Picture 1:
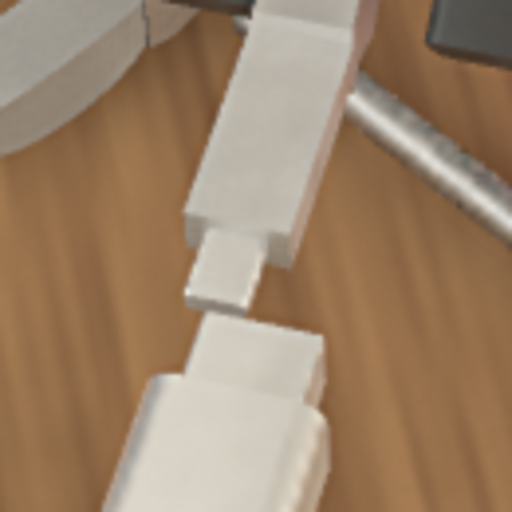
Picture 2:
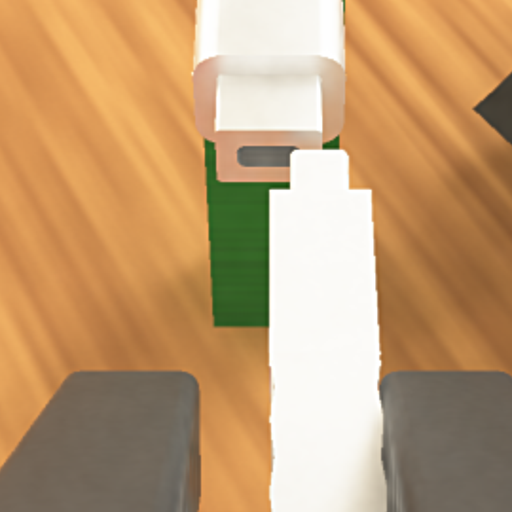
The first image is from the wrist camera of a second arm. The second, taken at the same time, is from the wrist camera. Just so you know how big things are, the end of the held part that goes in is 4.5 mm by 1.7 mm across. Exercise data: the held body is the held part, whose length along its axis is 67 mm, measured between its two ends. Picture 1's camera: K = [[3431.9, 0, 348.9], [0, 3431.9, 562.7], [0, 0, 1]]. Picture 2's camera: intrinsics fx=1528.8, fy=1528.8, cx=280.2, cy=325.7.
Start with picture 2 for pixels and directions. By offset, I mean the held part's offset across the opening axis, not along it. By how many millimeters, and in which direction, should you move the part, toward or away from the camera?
1 mm away from the camera

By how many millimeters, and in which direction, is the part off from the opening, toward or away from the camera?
1 mm toward the camera

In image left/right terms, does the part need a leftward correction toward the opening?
Yes
